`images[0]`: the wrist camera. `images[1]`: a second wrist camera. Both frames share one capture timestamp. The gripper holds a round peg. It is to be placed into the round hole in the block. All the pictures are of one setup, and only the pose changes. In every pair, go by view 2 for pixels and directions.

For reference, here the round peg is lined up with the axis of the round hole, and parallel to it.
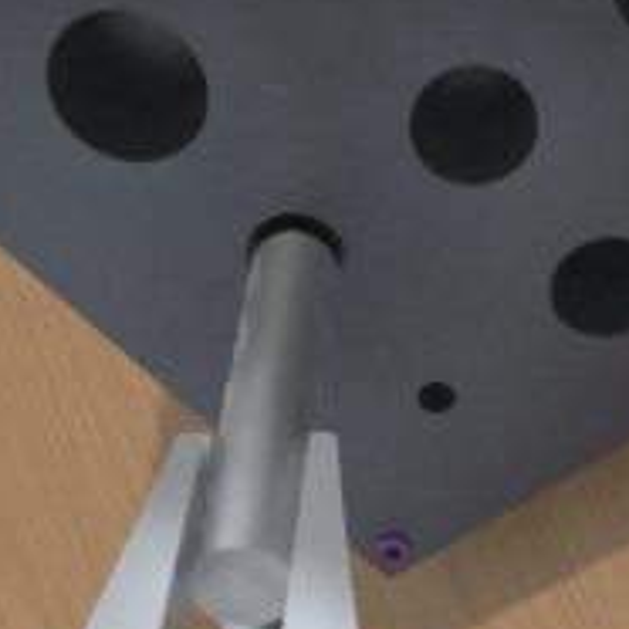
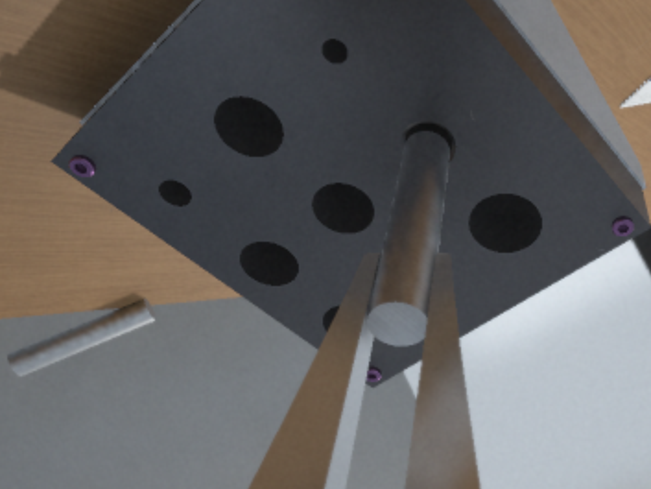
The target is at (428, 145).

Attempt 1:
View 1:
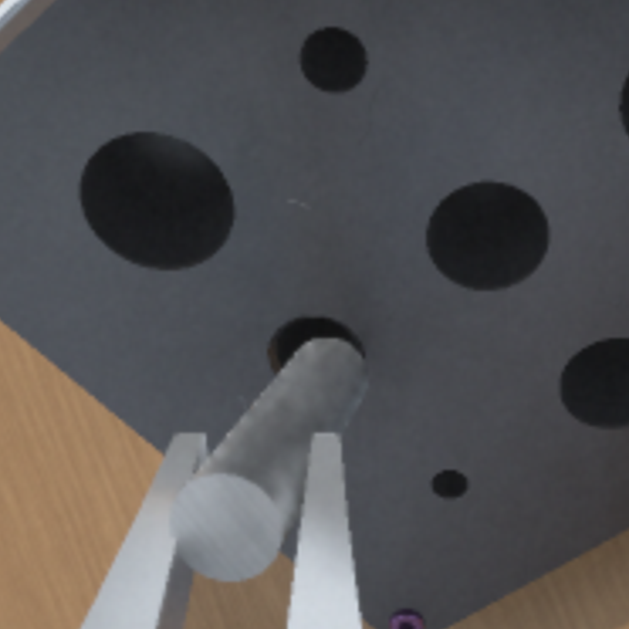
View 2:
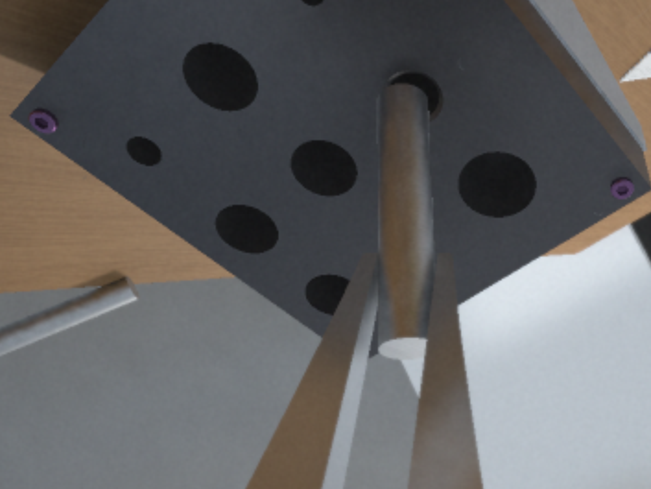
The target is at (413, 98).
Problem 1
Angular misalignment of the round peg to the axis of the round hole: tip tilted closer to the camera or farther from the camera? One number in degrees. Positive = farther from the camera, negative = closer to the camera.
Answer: -19

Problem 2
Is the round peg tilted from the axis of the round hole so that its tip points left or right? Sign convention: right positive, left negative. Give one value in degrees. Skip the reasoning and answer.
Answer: -11

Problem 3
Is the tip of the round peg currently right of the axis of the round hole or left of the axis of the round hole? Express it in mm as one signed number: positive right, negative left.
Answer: -2.1

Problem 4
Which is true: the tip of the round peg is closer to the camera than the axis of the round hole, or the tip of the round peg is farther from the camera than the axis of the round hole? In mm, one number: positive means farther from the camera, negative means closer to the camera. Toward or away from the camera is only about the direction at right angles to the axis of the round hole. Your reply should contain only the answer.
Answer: -0.5
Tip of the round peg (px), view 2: (402, 101)
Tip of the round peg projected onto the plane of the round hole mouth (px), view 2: (404, 94)

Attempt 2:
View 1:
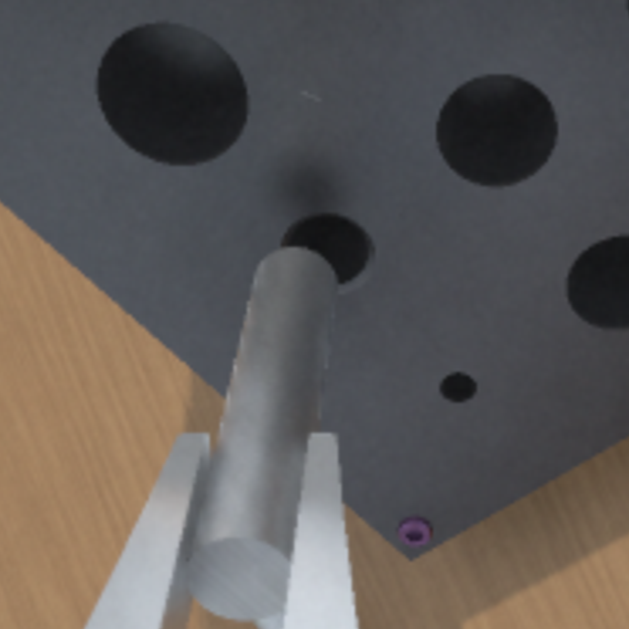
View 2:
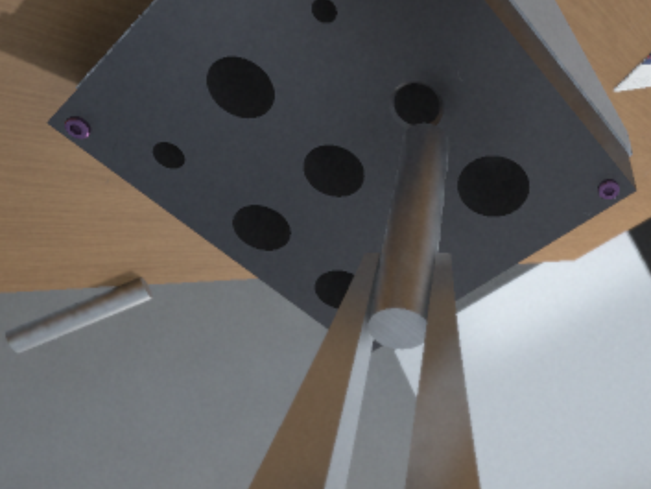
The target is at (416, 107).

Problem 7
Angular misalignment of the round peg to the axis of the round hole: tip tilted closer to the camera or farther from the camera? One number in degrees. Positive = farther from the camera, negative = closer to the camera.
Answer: -3

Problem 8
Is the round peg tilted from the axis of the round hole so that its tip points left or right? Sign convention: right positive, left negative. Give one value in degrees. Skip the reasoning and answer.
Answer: -1

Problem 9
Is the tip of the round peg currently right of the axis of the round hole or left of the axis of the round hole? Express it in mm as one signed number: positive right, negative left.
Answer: 3.8

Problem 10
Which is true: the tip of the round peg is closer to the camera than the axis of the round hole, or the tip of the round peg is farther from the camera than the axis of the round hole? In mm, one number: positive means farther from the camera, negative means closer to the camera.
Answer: 2.0
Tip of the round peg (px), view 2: (426, 143)
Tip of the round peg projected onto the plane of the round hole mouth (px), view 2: (430, 117)

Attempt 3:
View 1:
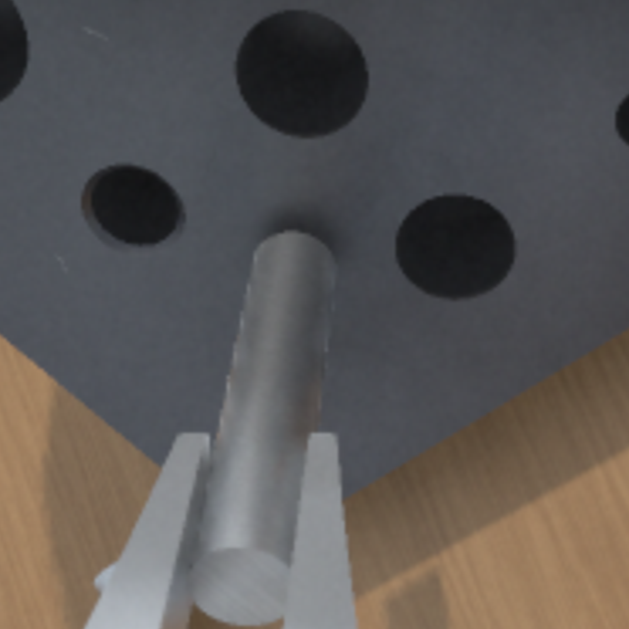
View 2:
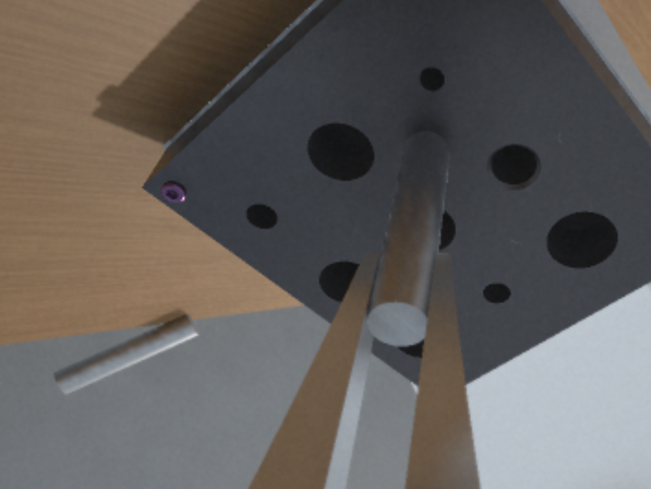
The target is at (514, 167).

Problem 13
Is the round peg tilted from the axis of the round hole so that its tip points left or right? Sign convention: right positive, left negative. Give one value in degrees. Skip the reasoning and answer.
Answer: 2

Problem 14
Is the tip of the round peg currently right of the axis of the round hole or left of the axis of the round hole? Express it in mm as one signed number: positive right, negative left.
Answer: -20.9

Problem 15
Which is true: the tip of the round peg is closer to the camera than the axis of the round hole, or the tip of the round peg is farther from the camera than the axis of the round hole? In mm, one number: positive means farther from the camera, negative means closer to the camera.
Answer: -5.1
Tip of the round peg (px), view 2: (427, 151)
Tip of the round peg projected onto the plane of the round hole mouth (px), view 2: (427, 145)

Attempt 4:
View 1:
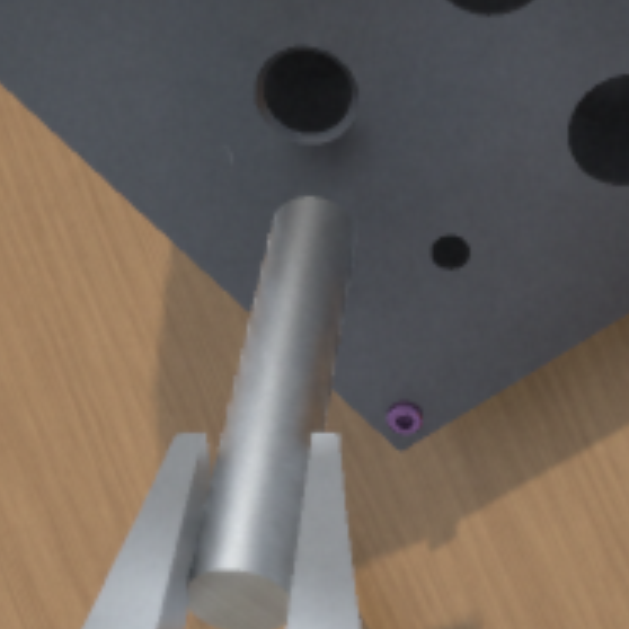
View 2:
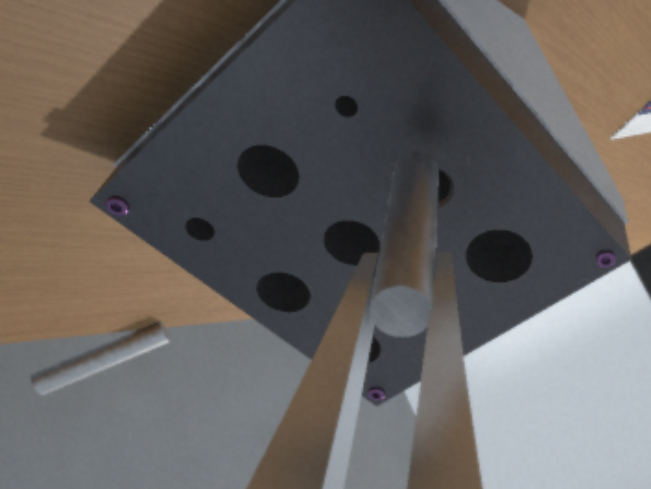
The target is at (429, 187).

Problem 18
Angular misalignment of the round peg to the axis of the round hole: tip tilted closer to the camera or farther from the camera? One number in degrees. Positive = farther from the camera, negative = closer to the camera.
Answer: 7

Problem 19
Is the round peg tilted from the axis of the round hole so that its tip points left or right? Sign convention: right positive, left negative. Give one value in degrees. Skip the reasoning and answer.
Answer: -2

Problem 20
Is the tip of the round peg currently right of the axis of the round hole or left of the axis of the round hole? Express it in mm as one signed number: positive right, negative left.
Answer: -3.7

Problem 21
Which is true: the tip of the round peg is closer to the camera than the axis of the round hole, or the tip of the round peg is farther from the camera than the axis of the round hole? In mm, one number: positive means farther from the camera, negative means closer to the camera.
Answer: -11.5
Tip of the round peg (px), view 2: (416, 172)
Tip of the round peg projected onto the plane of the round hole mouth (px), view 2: (421, 146)
